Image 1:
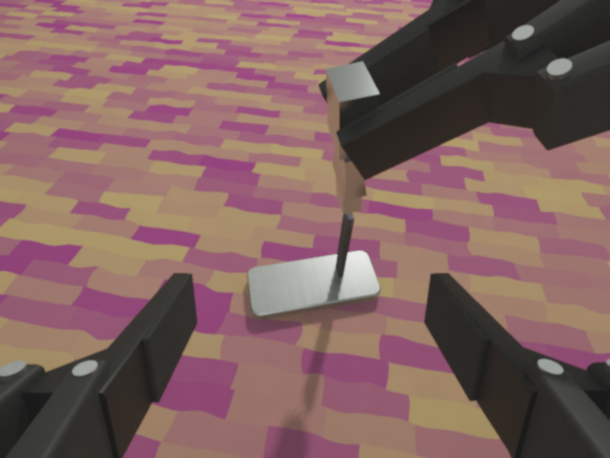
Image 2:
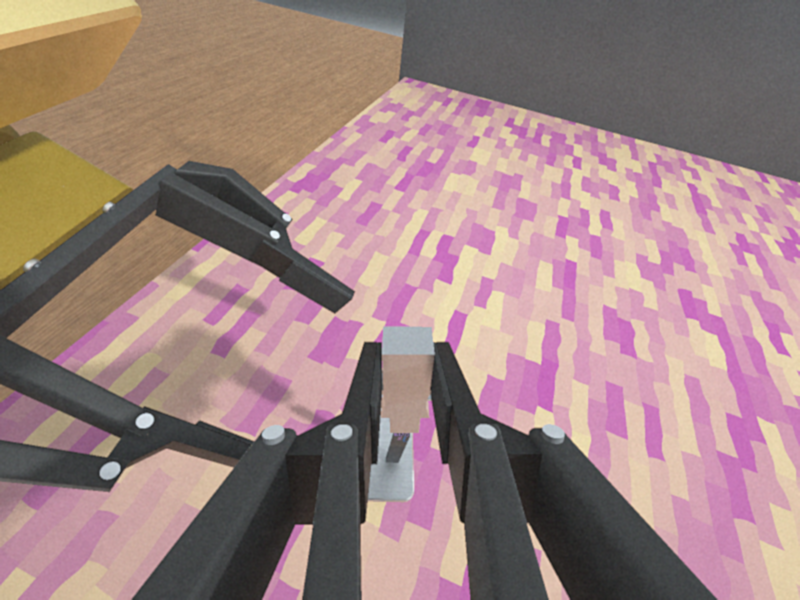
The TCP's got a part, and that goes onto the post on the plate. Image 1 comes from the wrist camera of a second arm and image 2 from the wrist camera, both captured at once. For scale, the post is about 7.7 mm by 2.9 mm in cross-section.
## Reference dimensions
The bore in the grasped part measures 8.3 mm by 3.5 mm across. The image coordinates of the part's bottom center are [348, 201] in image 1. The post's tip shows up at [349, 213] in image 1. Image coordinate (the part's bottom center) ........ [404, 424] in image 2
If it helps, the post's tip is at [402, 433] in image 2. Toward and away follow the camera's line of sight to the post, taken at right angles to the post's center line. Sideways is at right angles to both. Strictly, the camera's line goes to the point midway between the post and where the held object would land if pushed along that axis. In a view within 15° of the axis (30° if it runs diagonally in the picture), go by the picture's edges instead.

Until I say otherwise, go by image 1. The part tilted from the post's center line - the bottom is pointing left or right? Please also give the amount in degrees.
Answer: right, 5 degrees

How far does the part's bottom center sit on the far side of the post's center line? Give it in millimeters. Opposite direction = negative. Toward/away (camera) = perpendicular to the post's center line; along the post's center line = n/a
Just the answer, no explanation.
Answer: -0.5

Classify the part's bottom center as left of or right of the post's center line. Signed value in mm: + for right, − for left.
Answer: -1.3

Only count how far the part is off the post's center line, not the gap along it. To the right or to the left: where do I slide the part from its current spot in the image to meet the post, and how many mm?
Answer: To the right, 1.3 mm

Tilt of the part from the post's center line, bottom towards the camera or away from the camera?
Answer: away
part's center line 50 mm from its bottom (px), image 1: [350, 108]
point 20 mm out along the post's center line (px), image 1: [354, 180]
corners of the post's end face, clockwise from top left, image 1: [344, 207], [349, 206], [354, 218], [348, 219]
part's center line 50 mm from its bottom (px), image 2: [407, 358]
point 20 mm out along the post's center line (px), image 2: [407, 418]
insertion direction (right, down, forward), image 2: [-0.11, 0.63, 0.77]
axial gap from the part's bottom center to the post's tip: 7.8 mm
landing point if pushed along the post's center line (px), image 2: [402, 430]
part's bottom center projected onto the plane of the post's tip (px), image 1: [346, 213]

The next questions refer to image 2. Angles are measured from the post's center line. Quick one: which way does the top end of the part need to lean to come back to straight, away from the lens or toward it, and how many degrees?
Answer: Toward the lens, 5°

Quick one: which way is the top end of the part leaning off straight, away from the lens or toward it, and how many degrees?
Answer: Away from the lens, 5°

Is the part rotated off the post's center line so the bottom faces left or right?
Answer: right

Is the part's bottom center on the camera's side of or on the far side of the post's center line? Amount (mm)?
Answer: far side, 1.3 mm
